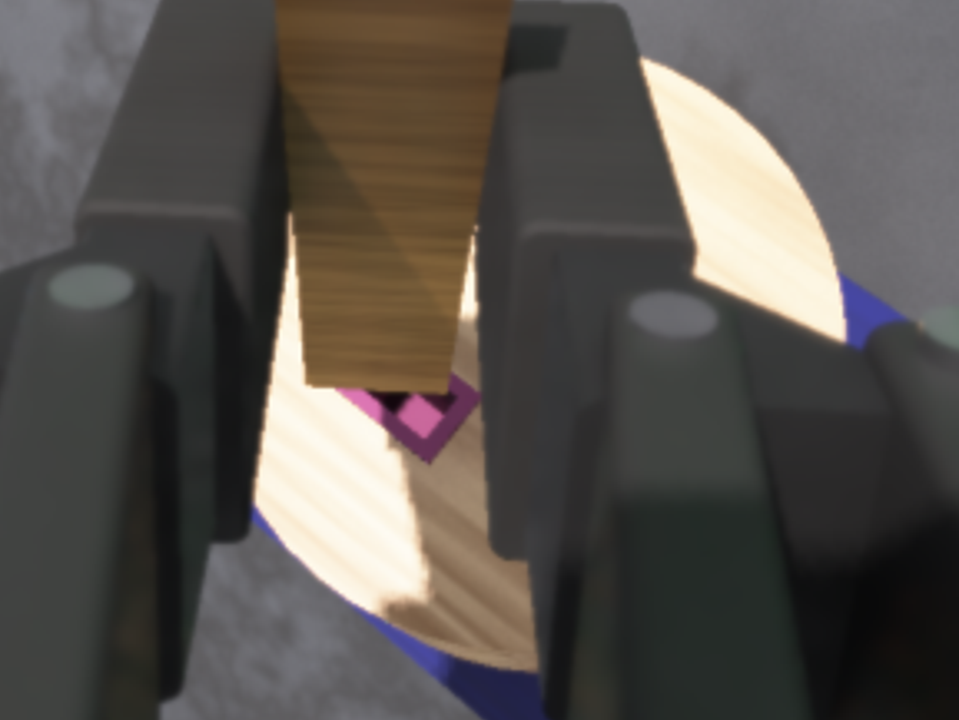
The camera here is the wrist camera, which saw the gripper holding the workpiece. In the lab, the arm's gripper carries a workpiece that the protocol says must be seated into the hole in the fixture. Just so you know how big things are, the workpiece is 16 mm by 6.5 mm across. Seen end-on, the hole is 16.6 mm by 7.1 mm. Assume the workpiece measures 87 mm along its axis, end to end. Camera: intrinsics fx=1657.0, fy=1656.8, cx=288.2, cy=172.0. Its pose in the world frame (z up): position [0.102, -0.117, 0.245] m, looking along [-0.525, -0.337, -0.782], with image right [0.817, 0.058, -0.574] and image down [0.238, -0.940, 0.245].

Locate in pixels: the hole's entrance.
[392, 379]

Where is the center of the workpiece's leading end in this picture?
[376, 363]

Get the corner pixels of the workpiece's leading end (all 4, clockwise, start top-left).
[308, 333], [448, 340], [446, 394], [304, 387]

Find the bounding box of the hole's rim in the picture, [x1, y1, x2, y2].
[329, 322, 458, 439]

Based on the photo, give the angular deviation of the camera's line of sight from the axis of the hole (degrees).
15°

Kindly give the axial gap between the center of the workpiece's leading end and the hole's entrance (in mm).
31 mm

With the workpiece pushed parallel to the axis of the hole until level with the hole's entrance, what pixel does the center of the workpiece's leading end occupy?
[413, 419]

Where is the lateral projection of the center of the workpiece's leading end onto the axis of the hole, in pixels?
[353, 318]

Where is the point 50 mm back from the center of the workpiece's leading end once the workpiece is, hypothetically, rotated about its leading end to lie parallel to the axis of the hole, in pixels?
[286, 228]

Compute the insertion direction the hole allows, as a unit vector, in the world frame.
[-0.24, -0.62, -0.75]

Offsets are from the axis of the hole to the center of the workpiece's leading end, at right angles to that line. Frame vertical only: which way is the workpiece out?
Toward the bottom

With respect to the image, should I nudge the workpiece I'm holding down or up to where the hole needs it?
up

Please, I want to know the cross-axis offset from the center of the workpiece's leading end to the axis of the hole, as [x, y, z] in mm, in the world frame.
[-4.5, 3.7, -1.6]

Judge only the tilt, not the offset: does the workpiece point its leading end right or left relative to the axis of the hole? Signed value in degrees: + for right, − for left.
-10

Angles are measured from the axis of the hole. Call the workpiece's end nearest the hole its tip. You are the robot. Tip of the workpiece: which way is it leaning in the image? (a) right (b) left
b

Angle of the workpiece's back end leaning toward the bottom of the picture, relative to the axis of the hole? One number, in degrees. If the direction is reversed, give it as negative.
-5

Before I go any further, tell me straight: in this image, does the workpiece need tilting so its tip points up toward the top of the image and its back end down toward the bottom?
Yes

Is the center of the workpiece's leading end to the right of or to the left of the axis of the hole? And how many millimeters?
right, 3 mm

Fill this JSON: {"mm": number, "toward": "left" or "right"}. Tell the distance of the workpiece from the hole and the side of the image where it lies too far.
{"mm": 3, "toward": "right"}

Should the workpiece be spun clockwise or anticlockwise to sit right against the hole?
clockwise

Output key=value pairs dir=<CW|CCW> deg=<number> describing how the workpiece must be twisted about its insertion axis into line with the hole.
dir=CW deg=38
